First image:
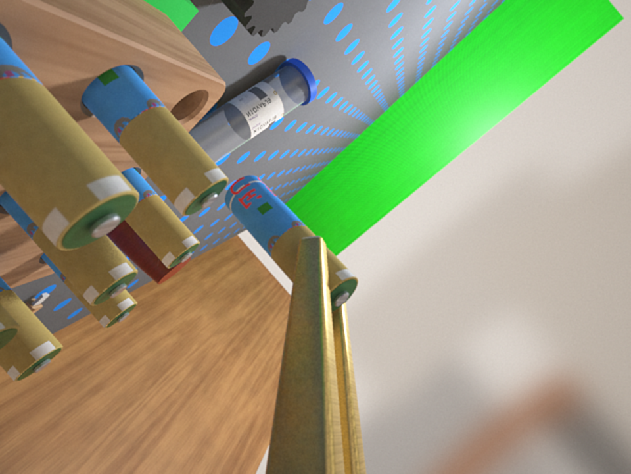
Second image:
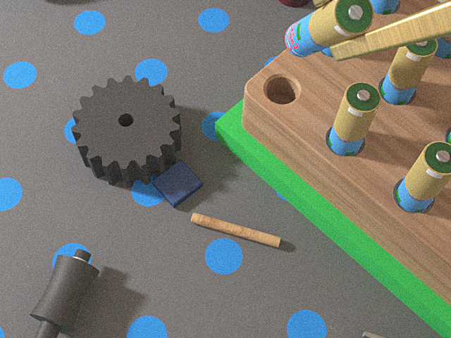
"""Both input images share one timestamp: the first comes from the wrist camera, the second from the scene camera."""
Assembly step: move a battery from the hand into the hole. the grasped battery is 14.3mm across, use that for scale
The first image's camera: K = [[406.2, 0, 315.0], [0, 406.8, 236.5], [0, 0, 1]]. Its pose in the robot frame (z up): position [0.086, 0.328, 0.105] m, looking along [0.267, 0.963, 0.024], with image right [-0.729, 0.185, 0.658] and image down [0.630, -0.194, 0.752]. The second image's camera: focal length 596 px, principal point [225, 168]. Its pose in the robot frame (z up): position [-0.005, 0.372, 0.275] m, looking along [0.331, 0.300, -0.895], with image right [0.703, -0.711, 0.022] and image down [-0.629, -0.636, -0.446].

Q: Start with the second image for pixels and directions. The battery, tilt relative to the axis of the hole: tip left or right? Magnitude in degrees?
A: Left, 17 degrees

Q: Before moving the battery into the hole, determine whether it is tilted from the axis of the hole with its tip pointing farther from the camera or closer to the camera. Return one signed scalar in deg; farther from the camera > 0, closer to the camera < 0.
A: 26

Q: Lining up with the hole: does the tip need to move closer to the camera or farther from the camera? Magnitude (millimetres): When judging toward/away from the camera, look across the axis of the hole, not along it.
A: Closer, 3 mm

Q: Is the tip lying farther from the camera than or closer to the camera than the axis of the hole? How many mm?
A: Farther, 3 mm
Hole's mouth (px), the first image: [188, 108]
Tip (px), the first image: [243, 192]
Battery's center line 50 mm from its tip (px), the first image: [339, 297]
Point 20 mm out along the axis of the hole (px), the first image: [228, 154]
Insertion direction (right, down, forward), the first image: [-0.66, -0.75, -0.02]
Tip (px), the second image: [301, 39]
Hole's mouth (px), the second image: [282, 89]
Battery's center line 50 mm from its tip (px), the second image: [354, 13]
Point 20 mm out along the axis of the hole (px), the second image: [287, 62]
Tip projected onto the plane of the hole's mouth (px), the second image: [291, 86]
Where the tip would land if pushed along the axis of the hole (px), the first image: [177, 117]
